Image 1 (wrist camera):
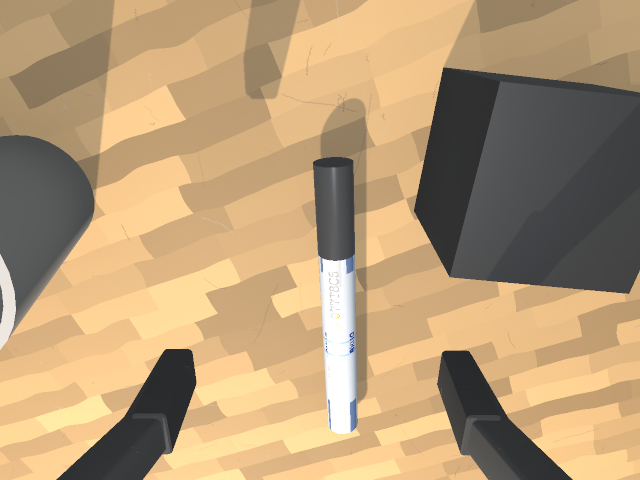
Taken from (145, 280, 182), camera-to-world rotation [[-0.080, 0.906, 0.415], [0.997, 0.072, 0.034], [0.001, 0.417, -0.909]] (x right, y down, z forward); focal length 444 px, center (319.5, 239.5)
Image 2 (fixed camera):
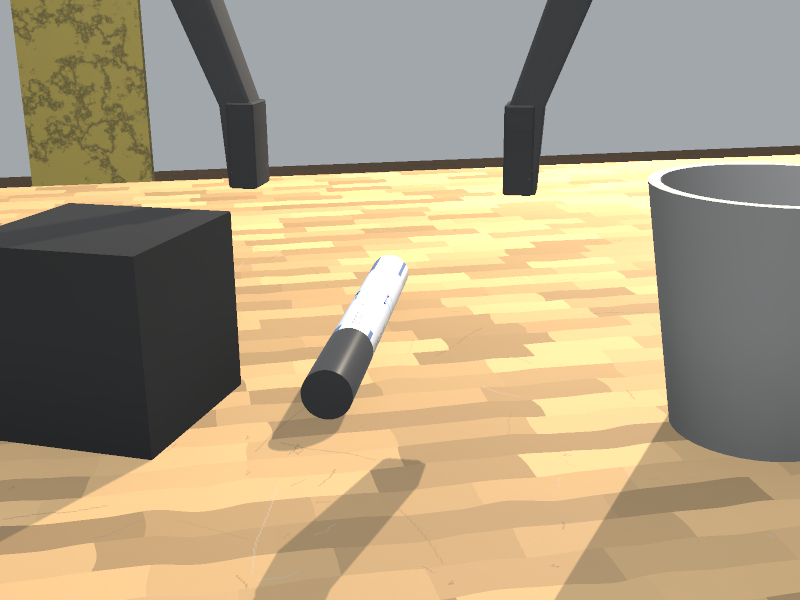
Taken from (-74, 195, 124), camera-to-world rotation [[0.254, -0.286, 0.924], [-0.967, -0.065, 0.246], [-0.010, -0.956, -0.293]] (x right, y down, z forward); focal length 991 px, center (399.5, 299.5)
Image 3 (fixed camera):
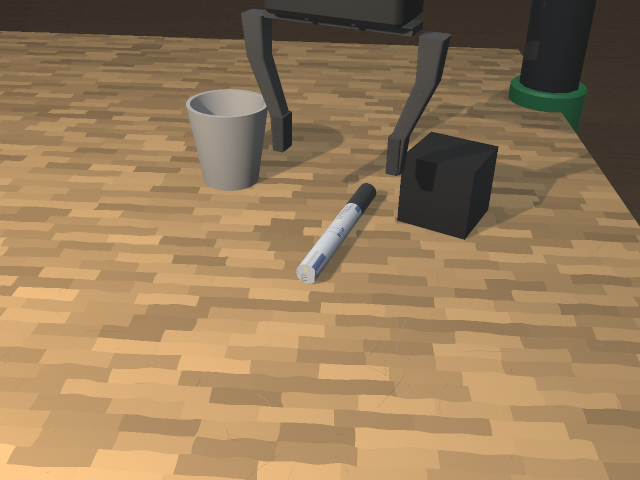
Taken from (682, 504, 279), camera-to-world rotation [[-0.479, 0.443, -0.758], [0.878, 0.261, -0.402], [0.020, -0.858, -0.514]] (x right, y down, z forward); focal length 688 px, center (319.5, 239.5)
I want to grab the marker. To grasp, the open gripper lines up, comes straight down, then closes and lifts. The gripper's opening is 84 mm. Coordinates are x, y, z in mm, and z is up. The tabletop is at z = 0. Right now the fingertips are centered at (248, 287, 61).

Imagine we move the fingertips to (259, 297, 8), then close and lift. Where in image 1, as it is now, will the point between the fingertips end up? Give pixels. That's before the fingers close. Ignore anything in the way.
(338, 309)

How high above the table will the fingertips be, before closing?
8 mm

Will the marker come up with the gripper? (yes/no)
yes

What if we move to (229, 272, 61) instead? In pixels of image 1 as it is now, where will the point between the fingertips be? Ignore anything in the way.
(277, 316)

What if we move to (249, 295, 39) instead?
(338, 331)

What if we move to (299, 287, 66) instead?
(307, 479)

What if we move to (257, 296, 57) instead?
(339, 379)

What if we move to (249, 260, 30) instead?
(250, 312)

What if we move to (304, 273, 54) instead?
(272, 460)

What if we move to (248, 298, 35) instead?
(346, 325)
